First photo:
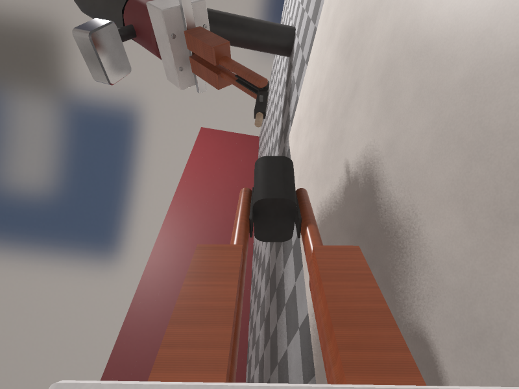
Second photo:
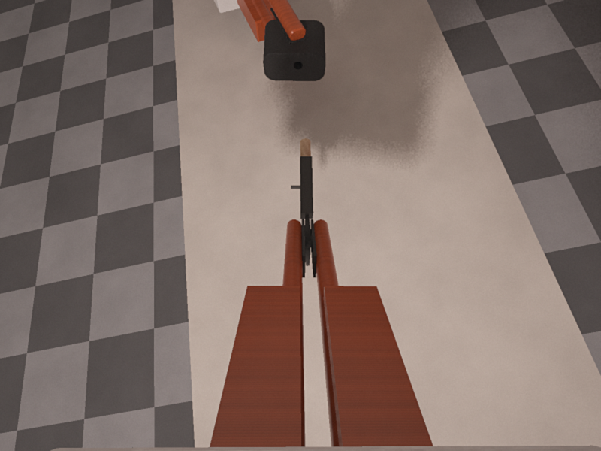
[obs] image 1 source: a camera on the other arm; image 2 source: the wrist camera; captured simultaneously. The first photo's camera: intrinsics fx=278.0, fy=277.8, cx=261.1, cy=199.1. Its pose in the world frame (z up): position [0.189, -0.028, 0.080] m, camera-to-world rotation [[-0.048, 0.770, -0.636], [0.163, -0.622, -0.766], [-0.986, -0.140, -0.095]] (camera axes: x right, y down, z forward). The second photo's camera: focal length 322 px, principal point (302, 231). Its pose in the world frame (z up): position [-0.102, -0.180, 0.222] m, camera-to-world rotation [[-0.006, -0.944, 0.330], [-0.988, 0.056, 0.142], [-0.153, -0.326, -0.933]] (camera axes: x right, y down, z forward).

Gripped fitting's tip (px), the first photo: (258, 124)
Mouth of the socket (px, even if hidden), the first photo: (269, 183)
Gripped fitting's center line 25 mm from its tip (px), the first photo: (261, 106)
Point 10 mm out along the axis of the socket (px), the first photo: (269, 171)
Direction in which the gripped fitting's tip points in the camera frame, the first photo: [-0.09, 0.76, -0.64]
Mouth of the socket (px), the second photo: (298, 65)
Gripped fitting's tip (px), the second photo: (305, 141)
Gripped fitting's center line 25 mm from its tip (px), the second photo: (306, 181)
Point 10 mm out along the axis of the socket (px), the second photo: (297, 77)
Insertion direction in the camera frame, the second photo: [0.00, -0.93, 0.36]
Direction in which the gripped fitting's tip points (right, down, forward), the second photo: [-0.02, -0.96, 0.29]
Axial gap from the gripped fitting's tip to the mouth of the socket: 66.6 mm
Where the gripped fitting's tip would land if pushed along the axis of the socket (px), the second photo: (305, 54)
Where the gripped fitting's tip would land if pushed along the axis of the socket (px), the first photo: (255, 187)
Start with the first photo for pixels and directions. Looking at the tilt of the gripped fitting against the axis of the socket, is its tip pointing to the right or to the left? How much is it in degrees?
4 degrees left
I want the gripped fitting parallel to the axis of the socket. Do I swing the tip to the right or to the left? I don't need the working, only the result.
Right
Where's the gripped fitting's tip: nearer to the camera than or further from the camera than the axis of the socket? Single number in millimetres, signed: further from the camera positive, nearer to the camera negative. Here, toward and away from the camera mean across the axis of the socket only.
4.5
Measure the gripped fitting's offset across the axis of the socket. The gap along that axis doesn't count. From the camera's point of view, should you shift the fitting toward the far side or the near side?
The near side
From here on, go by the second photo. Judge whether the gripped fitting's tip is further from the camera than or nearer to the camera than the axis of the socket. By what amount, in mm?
8.5 mm nearer
